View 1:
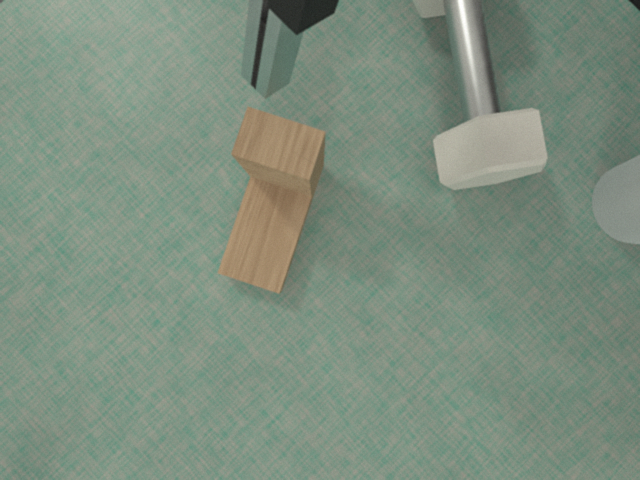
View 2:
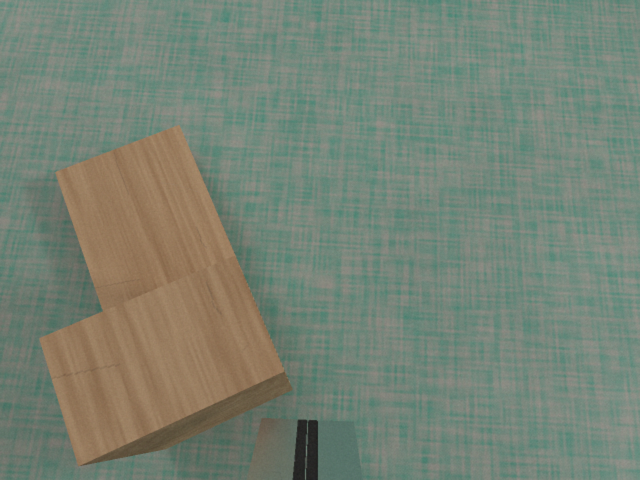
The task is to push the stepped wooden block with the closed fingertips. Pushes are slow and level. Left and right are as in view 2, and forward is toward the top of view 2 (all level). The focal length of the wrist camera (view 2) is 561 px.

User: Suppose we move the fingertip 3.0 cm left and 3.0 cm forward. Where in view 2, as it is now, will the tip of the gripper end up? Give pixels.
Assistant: [178, 322]

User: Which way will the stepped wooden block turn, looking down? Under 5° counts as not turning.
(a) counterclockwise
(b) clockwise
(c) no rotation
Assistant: c

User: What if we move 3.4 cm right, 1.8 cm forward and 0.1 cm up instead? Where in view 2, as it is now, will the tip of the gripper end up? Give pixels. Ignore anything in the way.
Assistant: [460, 375]

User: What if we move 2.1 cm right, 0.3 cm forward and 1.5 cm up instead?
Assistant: [416, 454]

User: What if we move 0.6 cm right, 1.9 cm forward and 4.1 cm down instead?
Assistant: [326, 383]

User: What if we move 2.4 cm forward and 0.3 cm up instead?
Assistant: [306, 346]
